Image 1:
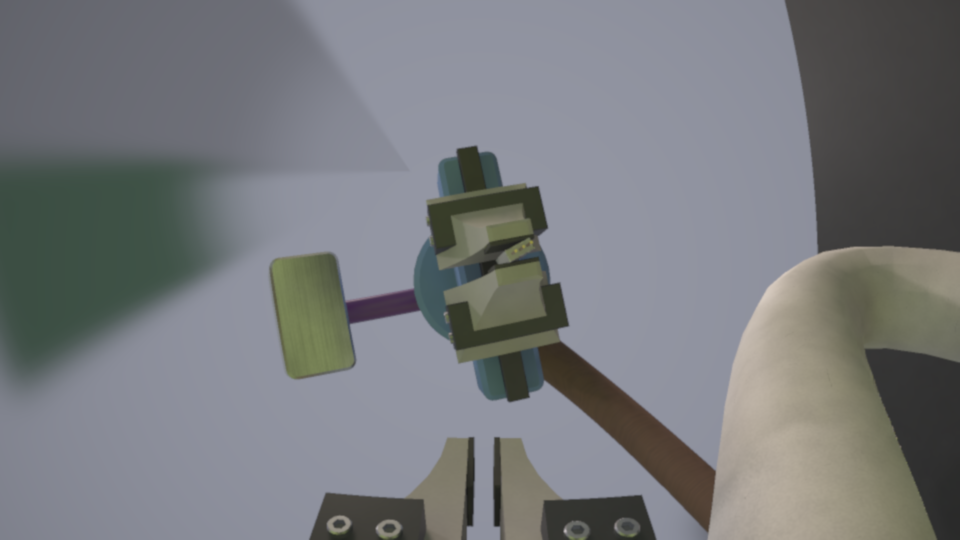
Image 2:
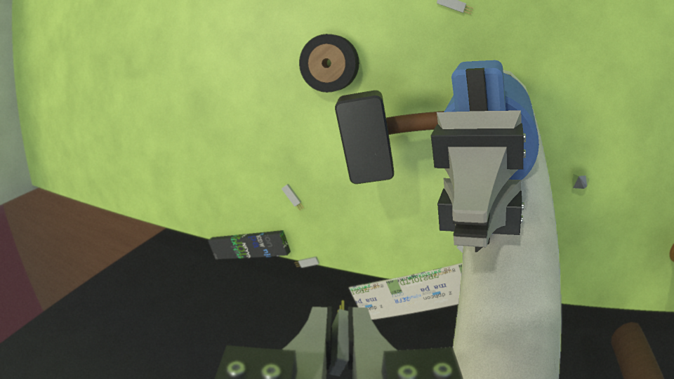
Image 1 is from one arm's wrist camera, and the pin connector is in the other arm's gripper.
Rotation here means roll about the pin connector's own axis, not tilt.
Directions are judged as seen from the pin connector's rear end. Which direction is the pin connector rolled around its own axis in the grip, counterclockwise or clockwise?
Clockwise

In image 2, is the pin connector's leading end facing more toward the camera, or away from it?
Away

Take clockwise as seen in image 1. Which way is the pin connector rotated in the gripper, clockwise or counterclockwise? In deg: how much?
Counterclockwise, 18 deg

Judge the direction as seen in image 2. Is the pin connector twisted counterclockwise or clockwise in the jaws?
Clockwise

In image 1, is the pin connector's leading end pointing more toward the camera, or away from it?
Toward

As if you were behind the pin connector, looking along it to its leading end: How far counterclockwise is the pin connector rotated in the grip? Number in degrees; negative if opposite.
-18
